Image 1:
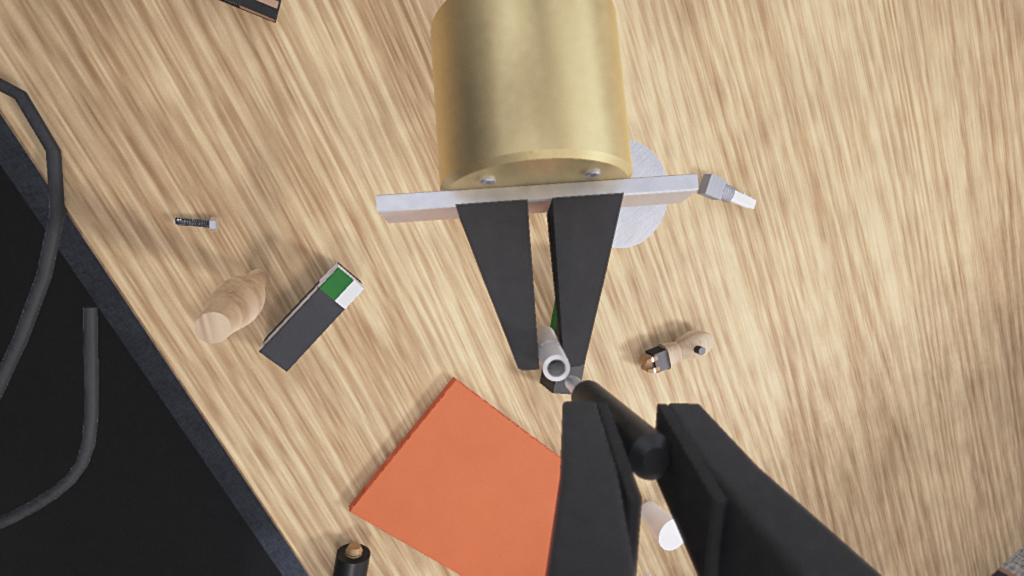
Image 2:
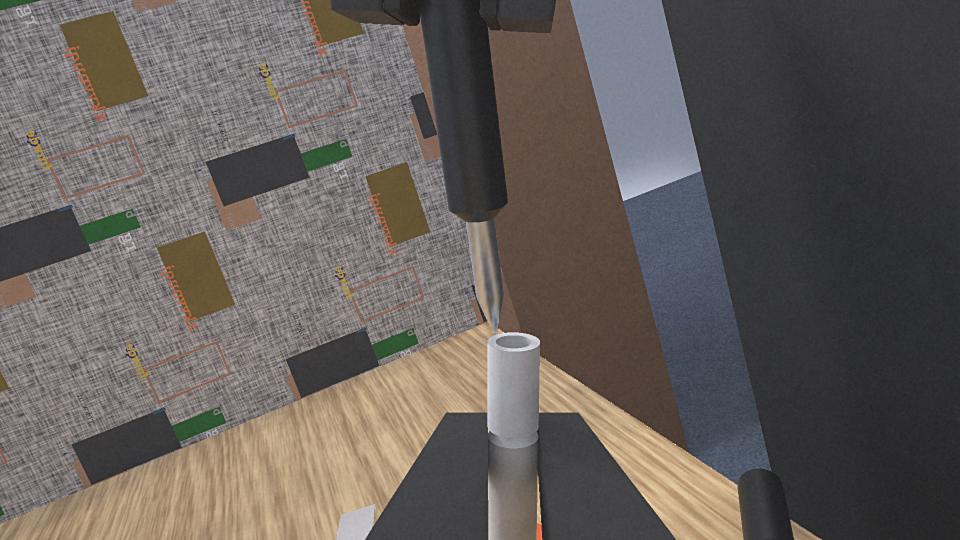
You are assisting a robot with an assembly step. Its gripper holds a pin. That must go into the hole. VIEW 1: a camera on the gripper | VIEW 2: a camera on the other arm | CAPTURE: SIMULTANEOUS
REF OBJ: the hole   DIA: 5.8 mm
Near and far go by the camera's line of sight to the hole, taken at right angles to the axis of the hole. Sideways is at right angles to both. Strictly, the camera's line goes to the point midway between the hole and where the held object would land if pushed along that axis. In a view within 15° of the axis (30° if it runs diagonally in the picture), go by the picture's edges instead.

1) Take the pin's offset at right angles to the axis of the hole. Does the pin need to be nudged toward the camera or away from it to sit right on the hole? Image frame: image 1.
Toward it
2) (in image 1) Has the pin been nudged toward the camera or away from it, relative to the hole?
Away from it
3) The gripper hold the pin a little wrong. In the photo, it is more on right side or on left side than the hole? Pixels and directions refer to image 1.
Right side
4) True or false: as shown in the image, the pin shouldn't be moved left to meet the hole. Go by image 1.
False
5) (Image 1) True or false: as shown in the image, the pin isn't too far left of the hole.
True
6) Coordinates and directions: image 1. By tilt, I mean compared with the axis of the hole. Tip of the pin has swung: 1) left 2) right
1
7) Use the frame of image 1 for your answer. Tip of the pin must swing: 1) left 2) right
2
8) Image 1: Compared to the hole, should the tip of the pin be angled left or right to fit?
Right.
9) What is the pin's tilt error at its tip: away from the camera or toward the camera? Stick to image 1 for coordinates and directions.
The tip is off by 2° away from the camera.
